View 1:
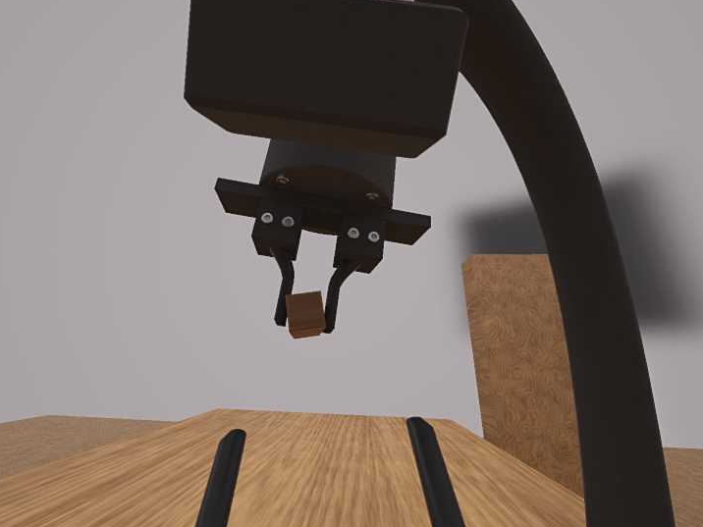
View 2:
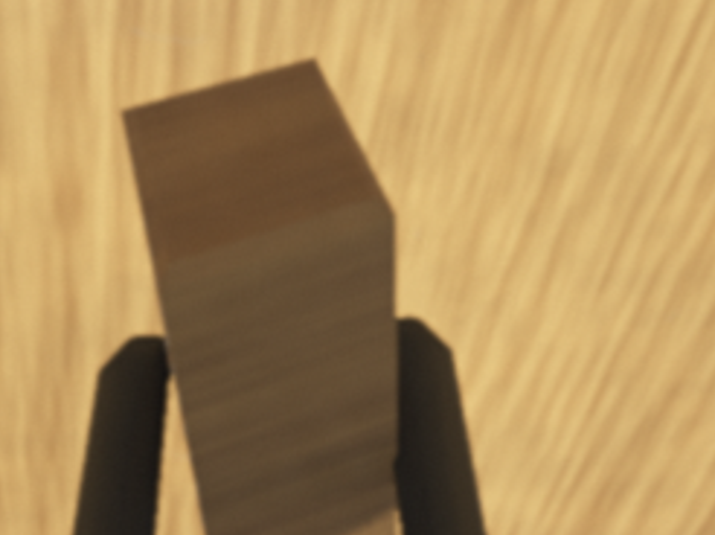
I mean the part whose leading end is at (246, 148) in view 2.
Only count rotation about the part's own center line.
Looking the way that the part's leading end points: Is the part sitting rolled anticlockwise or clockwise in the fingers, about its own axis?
Clockwise
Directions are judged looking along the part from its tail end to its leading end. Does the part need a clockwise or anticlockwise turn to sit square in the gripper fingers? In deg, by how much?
Anticlockwise, 17 degrees
